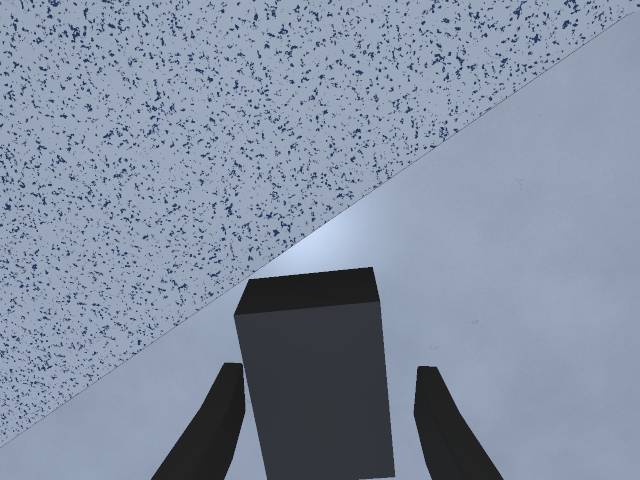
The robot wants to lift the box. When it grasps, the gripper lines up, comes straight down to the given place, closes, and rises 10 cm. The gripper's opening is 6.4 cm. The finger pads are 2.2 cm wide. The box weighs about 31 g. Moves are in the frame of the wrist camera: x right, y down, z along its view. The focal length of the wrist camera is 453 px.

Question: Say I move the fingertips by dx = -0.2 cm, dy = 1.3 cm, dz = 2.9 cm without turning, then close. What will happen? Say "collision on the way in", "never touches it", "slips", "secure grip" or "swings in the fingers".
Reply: secure grip

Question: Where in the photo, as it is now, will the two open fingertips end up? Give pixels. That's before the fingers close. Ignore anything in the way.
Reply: [250, 395] and [396, 398]

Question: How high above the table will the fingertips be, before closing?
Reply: 0.7 cm
